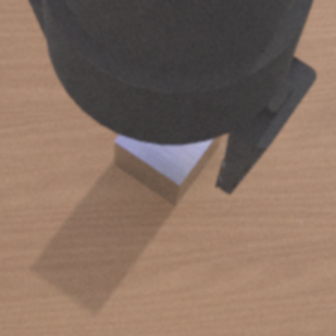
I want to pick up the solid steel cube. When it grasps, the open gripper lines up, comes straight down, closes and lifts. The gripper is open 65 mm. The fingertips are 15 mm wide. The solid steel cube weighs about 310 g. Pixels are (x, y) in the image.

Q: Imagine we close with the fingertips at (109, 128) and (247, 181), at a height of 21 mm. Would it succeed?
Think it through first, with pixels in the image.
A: Way in: clear.
The fingers overlap it by 13 mm from their tips.
Width at the pads: 35 mm
Once gripped, the pads press on it about 5° from head-on.
Weight: about 310 g
Center of mass: (168, 144), 4 mm horizontally from the middle of where it's gripped
The pads can hold that.
Answer: Yes.
